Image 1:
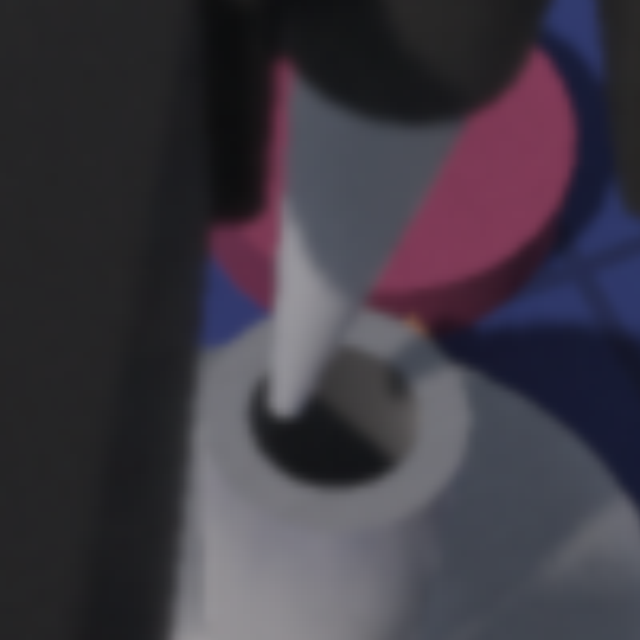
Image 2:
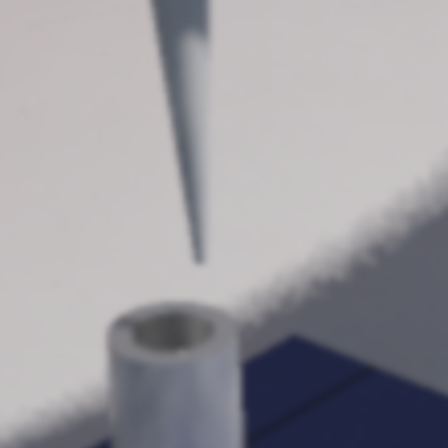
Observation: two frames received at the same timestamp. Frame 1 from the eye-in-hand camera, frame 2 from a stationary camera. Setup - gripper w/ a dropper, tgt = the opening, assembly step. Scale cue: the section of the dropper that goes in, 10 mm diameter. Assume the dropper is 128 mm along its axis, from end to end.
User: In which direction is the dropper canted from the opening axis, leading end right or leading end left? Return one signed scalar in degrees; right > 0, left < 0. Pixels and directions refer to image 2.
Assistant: 2

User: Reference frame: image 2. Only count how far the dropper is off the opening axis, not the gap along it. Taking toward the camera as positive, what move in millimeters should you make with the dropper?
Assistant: -1.7 mm

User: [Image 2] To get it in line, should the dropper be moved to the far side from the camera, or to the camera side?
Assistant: To the far side from the camera, 1.7 mm.

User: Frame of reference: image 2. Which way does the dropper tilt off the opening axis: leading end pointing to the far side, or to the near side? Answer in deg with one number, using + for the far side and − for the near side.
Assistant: -5

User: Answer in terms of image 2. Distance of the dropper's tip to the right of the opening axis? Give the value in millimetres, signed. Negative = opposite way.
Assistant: 4.5

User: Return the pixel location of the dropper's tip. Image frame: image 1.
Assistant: [286, 403]

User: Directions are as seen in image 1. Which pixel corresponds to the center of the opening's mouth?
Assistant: [334, 416]

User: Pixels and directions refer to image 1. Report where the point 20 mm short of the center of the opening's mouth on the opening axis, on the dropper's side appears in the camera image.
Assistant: [345, 303]

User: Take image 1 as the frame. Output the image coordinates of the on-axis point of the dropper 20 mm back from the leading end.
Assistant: [324, 281]

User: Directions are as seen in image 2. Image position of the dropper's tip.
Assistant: [202, 262]

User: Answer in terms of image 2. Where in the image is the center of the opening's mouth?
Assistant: [172, 331]

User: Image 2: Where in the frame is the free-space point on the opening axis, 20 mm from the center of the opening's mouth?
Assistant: [165, 197]

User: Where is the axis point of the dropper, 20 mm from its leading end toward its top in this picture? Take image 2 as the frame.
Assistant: [190, 120]

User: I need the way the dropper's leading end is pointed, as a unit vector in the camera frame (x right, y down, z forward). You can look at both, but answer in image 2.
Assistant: [0.07, 0.97, 0.21]

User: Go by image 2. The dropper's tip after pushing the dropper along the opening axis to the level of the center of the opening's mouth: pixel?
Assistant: [205, 336]

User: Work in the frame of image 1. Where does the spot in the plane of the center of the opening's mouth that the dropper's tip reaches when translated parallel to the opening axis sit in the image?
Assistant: [283, 460]
